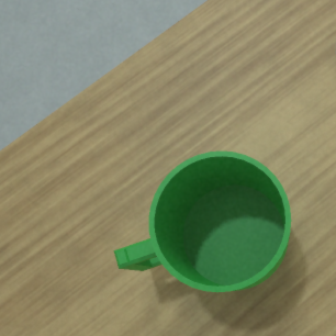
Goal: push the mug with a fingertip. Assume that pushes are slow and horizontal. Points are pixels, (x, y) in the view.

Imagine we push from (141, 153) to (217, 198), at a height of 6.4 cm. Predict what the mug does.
It slides, and turns clockwise by about 20° (seen from above).
